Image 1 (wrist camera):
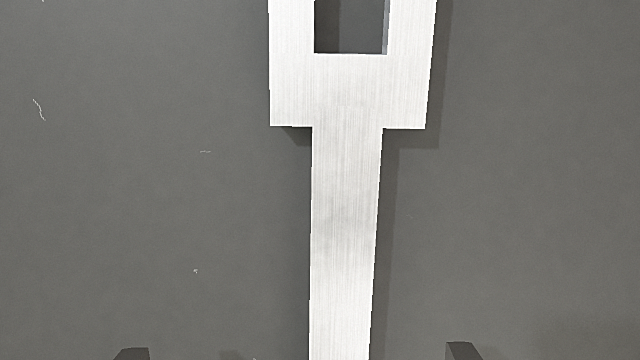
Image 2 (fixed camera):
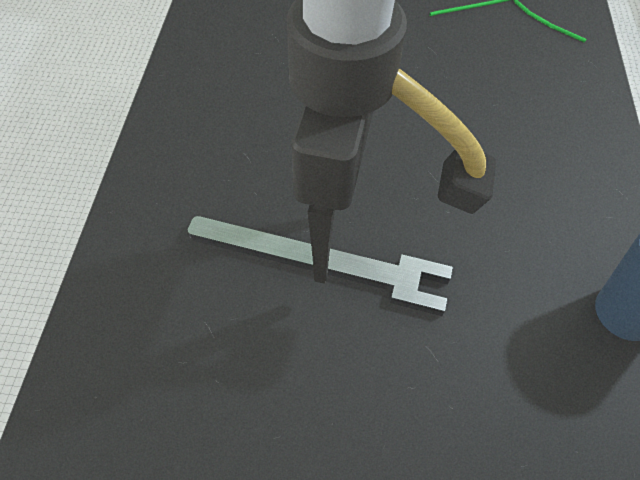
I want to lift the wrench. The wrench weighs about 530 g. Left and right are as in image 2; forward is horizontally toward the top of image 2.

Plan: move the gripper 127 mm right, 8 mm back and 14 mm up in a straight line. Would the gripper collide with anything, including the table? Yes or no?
No
